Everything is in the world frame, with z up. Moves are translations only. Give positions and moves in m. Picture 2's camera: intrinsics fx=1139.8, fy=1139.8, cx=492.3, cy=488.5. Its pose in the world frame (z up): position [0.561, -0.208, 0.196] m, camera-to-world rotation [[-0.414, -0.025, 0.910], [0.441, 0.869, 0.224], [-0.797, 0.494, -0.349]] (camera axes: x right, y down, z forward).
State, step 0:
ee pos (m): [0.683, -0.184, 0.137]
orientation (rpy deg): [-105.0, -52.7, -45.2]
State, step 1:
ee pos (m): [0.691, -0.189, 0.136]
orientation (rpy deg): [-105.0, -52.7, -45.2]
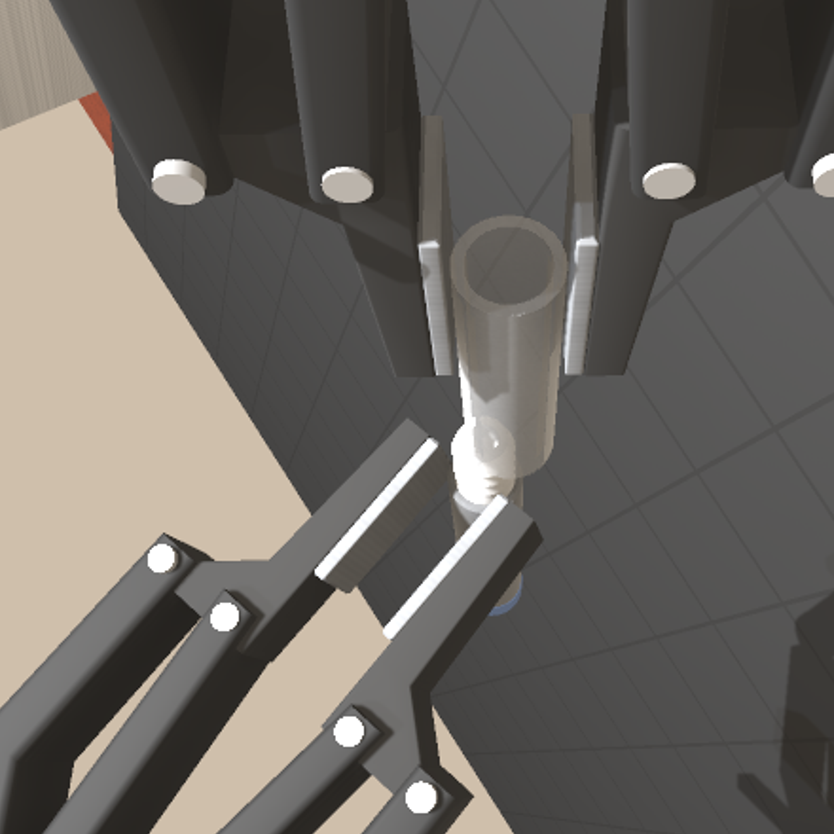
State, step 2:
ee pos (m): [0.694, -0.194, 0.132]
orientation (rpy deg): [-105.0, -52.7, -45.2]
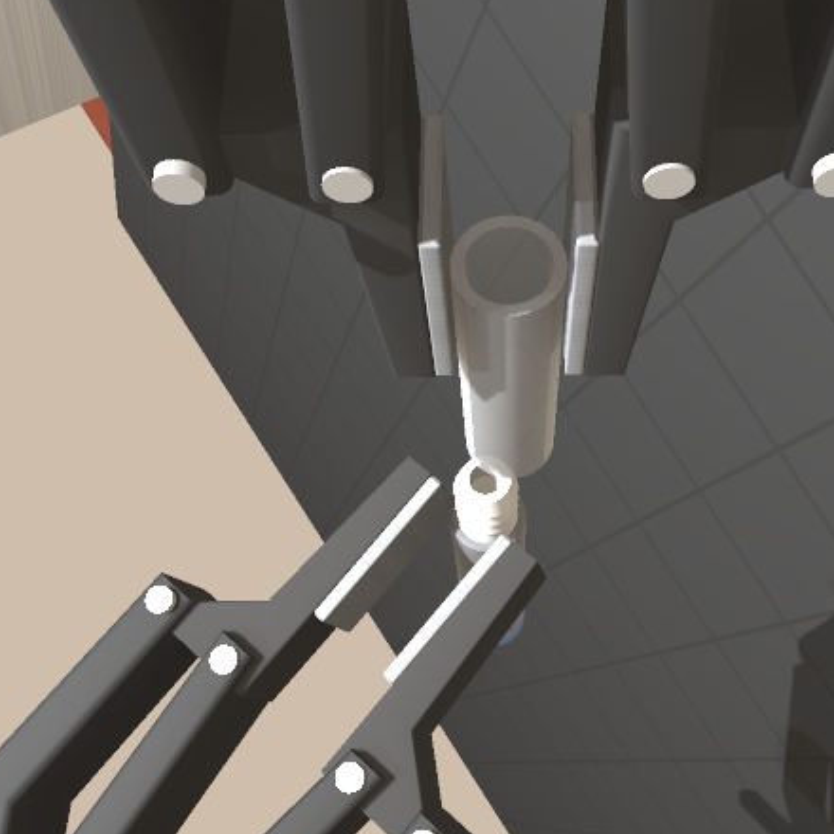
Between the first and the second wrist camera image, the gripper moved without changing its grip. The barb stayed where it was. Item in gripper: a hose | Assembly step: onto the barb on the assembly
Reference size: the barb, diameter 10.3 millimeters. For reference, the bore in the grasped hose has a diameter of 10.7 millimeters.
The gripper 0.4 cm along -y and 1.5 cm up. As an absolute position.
[0.694, -0.198, 0.147]
